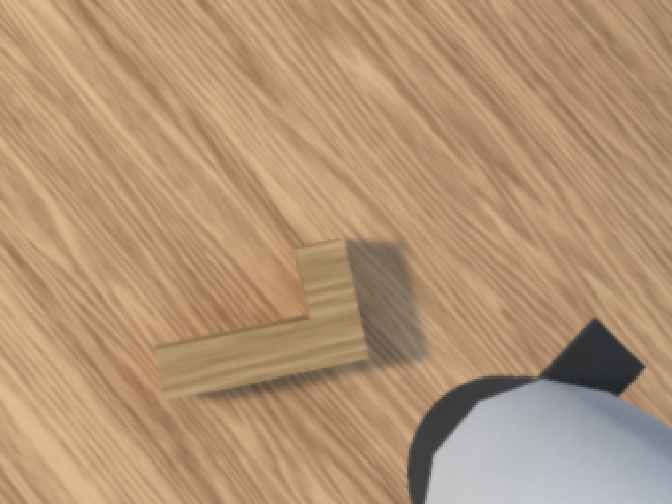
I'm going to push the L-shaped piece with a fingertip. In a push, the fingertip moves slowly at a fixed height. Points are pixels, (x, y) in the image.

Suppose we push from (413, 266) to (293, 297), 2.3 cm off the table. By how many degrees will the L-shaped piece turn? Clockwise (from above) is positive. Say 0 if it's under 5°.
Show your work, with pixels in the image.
In the image, it goes mostly left.
The center of mass is at (276, 333).
The push's line passes above the center of mass.
Pushing left, above the center of mass, turns it counterclockwise.
Answer: -15
